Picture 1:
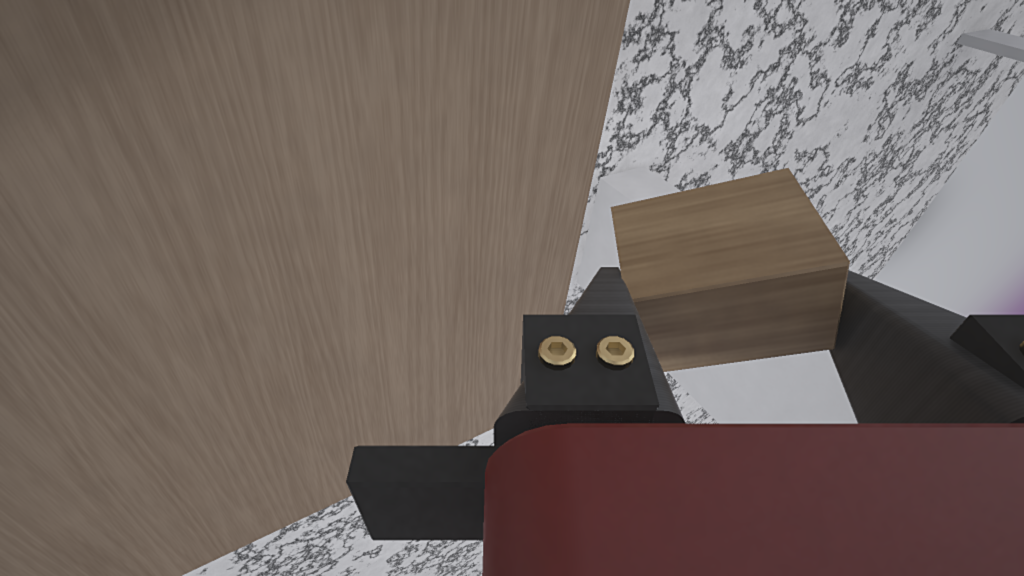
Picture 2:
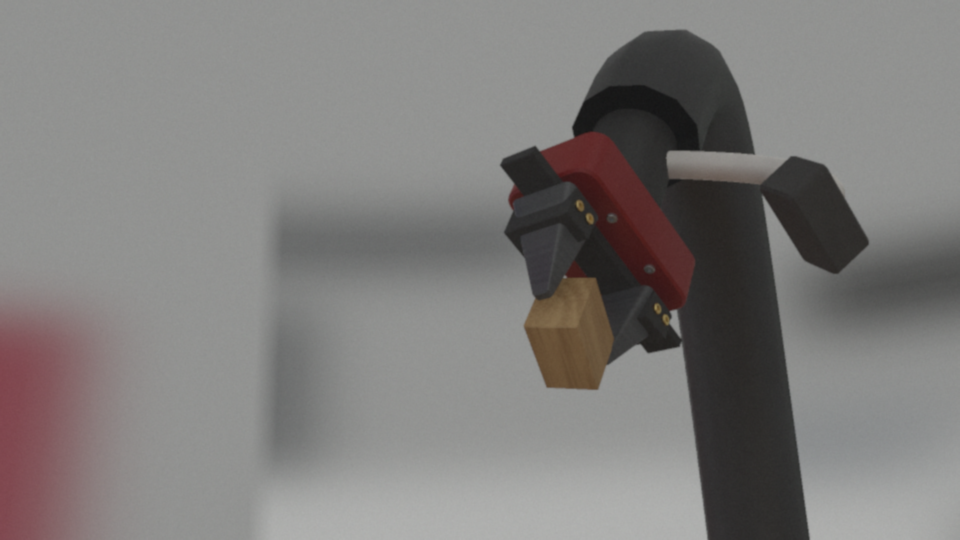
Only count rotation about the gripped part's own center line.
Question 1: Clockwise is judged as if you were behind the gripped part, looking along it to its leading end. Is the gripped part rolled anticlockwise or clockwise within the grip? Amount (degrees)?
18.0° anticlockwise
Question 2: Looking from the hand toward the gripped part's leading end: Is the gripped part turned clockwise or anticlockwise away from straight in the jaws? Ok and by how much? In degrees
18.0° anticlockwise
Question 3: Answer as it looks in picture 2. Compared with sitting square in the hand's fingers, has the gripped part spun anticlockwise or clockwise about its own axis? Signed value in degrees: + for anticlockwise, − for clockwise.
-18.0
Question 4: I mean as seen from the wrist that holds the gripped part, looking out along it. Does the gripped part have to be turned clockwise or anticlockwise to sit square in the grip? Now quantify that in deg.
18.0° clockwise
